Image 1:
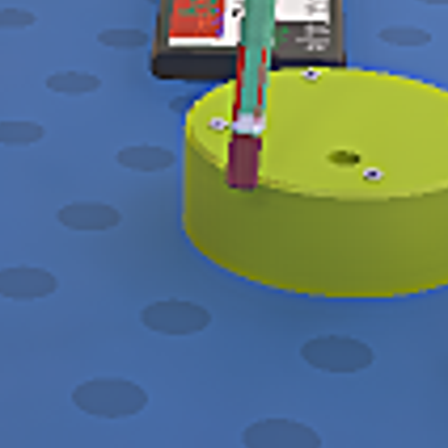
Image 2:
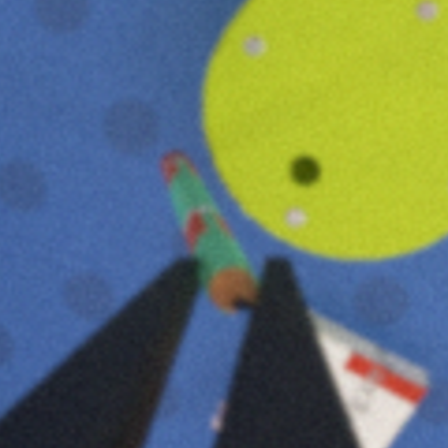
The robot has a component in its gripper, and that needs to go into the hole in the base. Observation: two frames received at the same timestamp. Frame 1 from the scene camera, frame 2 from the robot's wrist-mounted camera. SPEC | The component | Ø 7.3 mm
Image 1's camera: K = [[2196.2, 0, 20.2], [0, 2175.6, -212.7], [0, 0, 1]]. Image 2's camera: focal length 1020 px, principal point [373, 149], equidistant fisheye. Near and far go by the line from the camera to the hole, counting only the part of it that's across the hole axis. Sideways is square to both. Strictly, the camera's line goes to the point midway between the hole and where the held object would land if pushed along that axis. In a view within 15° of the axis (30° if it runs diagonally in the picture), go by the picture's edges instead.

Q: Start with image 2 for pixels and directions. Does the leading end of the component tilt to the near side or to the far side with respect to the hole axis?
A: Far side
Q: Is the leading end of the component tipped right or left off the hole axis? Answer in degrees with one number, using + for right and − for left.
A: -10
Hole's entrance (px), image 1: [343, 158]
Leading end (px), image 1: [240, 188]
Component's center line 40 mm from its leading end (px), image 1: [258, 14]
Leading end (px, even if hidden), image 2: [175, 164]
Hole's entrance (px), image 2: [305, 171]
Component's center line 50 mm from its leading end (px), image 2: [191, 200]
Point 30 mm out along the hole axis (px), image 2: [295, 215]
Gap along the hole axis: 1.0 mm
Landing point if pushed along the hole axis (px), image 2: [176, 163]
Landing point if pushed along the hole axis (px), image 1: [240, 191]
